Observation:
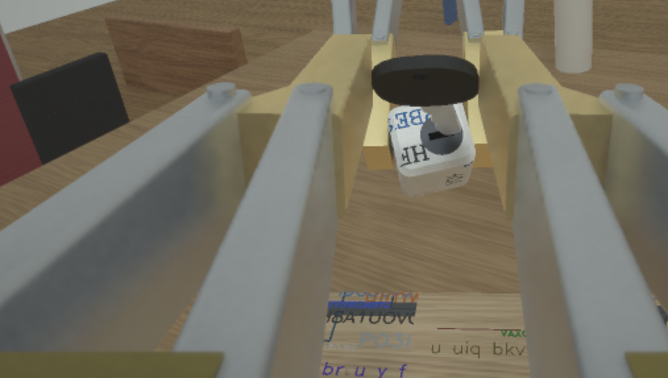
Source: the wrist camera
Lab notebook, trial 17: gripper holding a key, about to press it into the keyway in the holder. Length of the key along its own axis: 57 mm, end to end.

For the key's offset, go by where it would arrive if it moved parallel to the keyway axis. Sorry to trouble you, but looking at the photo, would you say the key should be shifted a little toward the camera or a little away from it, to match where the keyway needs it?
away
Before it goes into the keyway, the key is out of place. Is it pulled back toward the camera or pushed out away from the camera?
Pulled back
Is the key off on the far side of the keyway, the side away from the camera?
No
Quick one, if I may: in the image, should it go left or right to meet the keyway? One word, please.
left
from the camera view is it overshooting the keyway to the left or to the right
to the right
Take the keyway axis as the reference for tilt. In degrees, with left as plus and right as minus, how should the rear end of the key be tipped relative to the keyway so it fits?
-10°
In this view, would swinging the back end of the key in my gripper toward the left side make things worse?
Yes
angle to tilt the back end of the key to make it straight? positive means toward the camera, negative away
-3°
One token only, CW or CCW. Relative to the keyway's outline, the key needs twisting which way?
CCW
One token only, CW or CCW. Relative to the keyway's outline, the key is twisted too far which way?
CW
